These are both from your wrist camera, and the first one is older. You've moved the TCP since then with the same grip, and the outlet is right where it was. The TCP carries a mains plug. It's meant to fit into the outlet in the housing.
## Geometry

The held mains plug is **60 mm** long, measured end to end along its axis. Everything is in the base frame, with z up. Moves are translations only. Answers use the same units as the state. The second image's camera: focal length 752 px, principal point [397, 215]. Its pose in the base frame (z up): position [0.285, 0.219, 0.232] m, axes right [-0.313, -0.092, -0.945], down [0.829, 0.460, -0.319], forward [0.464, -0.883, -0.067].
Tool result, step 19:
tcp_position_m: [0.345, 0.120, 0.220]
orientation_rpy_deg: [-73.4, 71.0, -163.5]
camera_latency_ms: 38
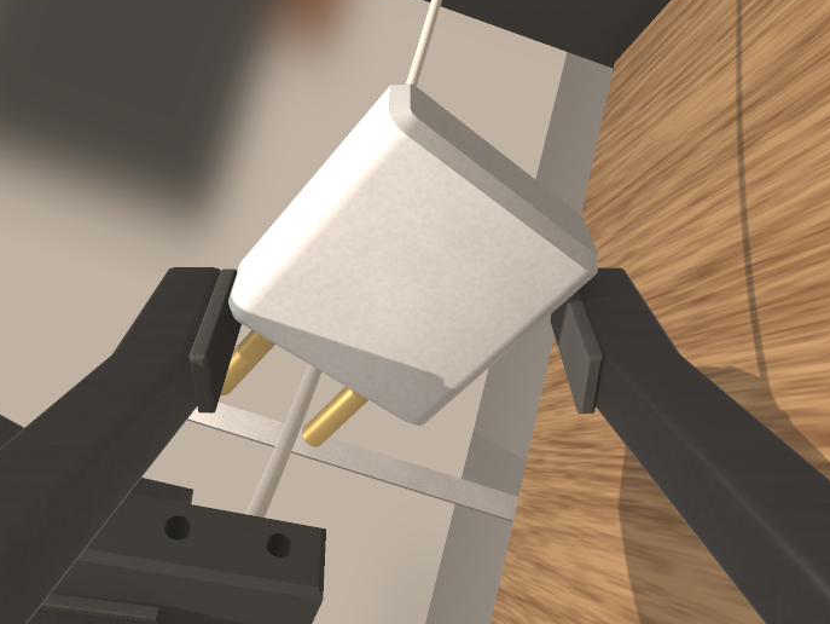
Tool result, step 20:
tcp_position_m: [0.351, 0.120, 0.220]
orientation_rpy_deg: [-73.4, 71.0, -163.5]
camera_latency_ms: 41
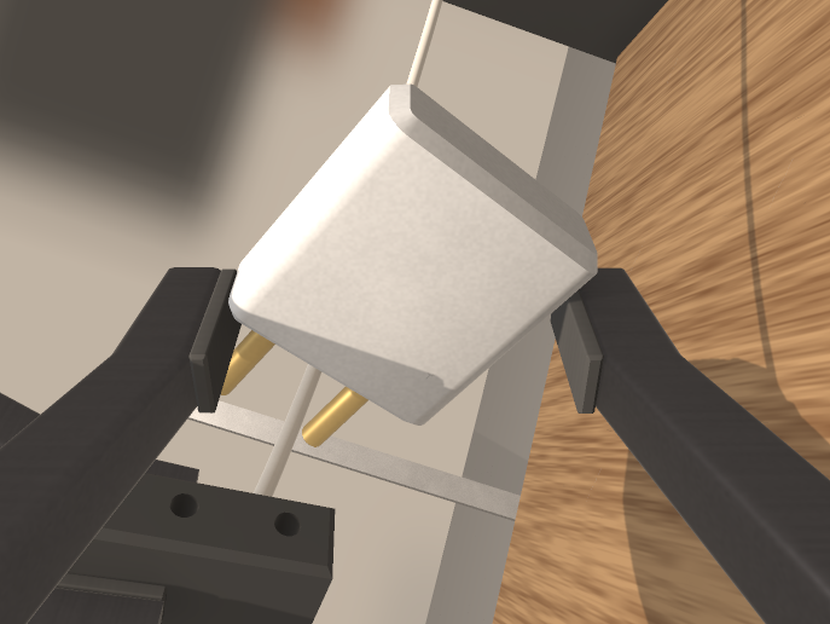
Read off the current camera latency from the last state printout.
41 ms
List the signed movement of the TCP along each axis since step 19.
[0.006, 0.000, 0.000]
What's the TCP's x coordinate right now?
0.351 m
